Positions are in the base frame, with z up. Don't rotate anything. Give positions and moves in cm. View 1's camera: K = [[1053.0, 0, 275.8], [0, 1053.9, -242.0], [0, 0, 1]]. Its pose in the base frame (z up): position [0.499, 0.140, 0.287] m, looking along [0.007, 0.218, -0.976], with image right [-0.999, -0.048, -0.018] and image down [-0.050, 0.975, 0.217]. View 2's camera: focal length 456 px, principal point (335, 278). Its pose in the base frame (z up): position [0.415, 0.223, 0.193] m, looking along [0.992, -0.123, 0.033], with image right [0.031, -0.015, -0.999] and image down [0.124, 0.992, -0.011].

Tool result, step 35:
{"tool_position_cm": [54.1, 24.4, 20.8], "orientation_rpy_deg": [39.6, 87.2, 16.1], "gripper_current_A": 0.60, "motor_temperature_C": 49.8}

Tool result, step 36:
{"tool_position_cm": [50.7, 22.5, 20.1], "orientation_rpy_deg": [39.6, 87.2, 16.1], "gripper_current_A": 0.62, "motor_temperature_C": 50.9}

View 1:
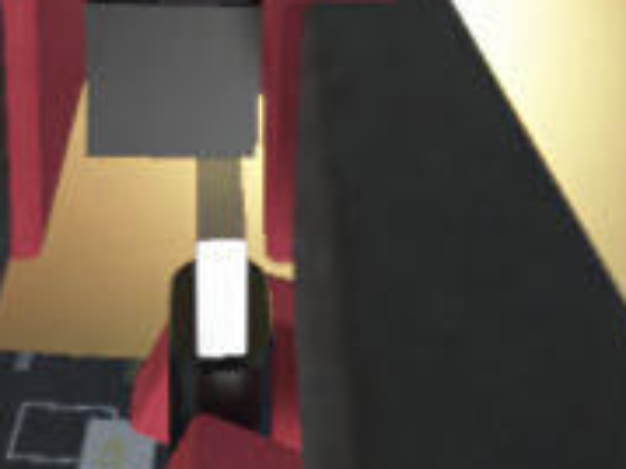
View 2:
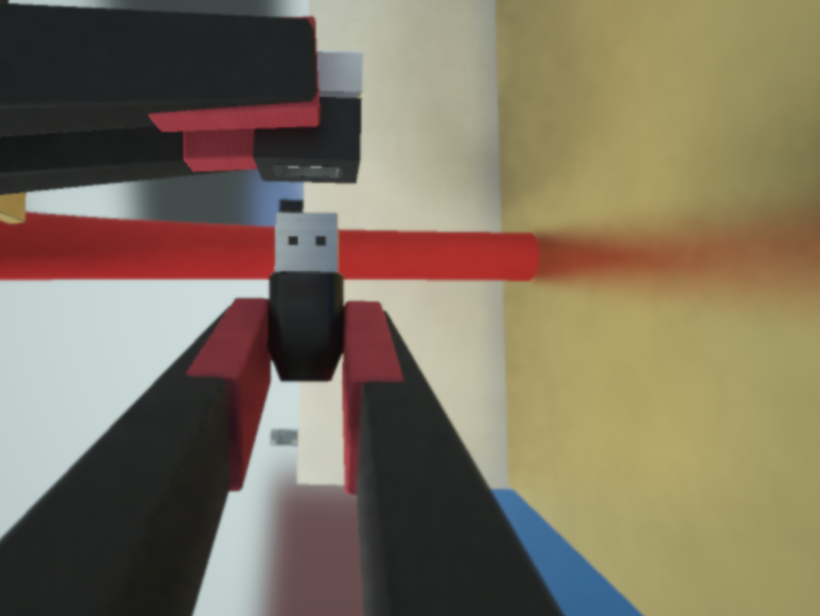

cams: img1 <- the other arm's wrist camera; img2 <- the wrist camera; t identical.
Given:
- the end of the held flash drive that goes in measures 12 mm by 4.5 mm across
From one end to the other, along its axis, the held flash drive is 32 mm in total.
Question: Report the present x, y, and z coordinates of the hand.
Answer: [50.7, 22.5, 20.1]
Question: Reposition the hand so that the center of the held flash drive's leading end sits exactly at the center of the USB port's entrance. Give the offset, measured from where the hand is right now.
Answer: [0.4, -1.0, 0.0]
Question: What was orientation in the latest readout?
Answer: [39.6, 87.2, 16.1]
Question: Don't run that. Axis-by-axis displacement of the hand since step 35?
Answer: [-3.4, -1.9, -0.7]
